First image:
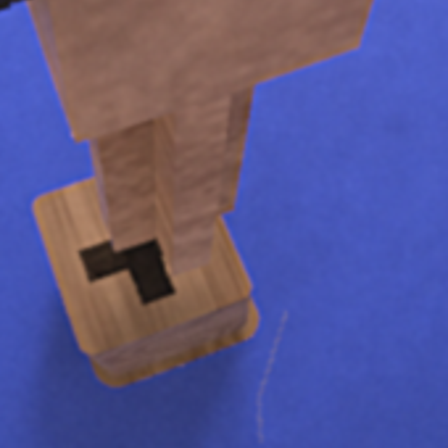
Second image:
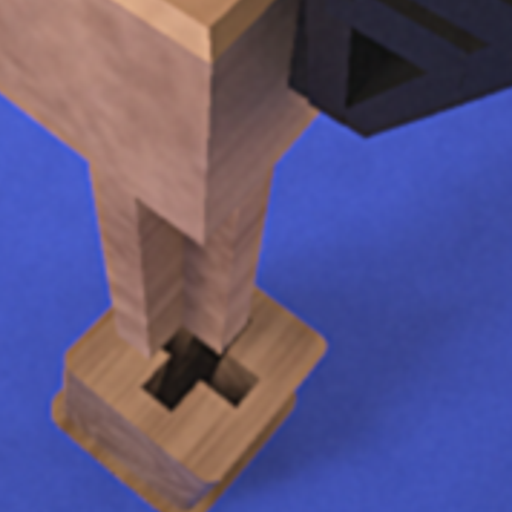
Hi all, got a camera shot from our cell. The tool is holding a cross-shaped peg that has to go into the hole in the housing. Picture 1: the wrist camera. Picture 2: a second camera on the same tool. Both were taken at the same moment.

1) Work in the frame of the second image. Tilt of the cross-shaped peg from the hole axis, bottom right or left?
right
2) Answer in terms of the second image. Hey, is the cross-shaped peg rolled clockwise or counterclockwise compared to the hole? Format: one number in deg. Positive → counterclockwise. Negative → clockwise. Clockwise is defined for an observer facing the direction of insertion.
0
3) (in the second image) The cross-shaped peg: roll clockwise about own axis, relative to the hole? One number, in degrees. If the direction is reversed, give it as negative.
0
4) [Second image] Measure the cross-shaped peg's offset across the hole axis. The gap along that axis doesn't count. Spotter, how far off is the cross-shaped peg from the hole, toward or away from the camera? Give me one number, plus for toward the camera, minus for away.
-2.3 mm
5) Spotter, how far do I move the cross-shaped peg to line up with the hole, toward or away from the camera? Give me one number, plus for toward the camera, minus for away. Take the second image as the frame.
+2.3 mm
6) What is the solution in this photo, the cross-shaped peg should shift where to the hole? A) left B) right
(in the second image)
B
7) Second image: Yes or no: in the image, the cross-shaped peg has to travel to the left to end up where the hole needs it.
No
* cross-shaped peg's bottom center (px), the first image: (168, 215)
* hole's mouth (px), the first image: (138, 247)
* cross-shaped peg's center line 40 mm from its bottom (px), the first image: (168, 57)
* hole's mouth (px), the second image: (197, 354)
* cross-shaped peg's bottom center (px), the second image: (179, 297)
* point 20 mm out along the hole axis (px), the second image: (220, 302)
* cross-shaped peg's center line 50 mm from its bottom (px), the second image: (178, 61)
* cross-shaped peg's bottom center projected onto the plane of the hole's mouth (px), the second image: (169, 327)
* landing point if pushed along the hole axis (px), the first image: (173, 237)
